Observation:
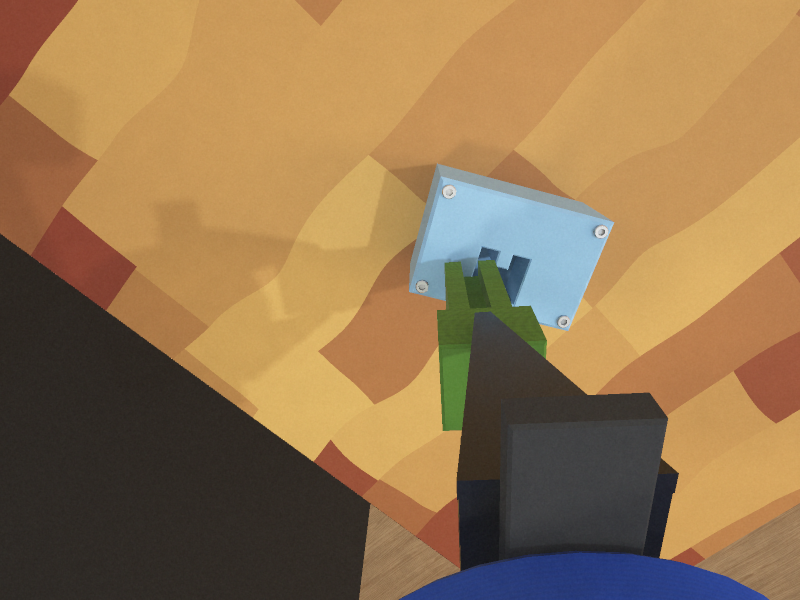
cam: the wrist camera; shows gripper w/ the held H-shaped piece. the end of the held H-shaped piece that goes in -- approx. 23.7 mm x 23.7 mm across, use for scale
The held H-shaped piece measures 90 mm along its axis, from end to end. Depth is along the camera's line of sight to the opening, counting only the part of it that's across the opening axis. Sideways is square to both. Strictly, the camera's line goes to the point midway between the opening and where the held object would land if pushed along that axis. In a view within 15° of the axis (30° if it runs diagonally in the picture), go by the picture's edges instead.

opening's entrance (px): (498, 276)
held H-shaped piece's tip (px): (469, 284)
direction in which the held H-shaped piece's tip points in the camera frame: [0.04, -0.42, 0.91]
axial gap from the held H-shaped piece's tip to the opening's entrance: 7.1 mm
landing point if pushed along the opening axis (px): (468, 279)
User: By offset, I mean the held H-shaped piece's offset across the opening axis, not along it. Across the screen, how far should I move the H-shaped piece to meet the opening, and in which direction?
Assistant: 14.2 mm to the right
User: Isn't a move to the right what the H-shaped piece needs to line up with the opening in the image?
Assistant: Yes
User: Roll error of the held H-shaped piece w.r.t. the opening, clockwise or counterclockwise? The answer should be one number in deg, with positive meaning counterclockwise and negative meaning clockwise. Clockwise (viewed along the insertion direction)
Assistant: 18
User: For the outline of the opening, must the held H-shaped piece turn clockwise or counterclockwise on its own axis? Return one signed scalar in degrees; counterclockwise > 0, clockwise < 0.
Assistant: -18
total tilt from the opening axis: 2°
